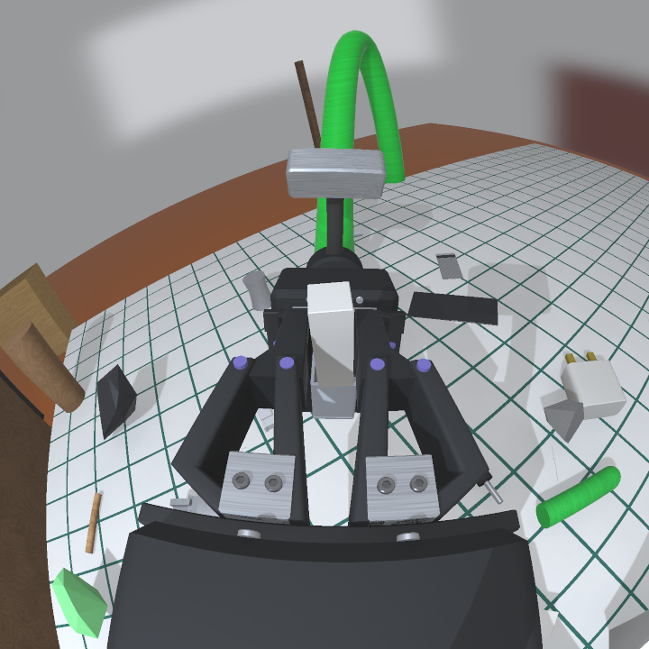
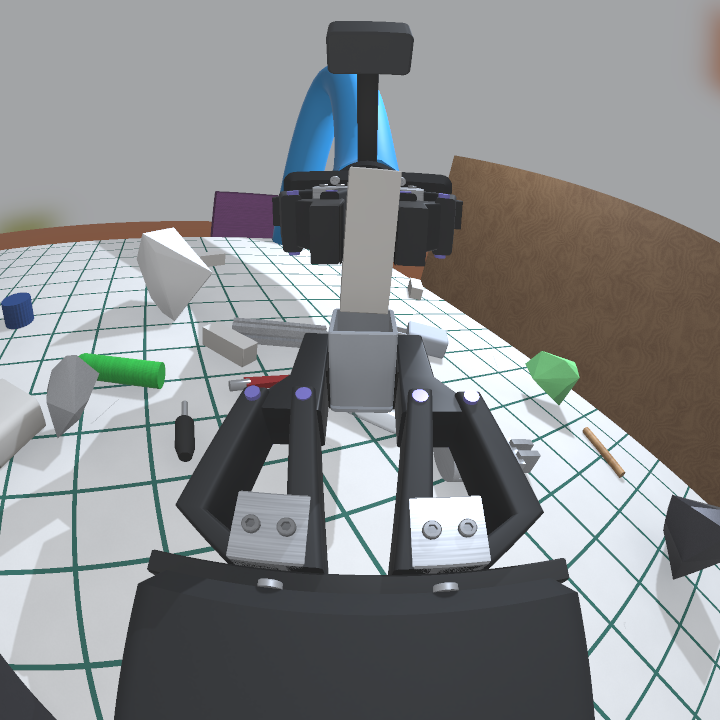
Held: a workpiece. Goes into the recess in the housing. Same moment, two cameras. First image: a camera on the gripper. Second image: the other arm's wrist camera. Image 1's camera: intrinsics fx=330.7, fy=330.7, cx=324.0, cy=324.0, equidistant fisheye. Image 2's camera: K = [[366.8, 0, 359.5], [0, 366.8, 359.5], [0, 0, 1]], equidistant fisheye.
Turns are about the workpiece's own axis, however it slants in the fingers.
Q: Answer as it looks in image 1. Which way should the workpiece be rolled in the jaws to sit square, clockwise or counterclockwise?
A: Clockwise
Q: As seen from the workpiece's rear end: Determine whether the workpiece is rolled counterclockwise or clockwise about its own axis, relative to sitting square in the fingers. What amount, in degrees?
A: Counterclockwise, 4°
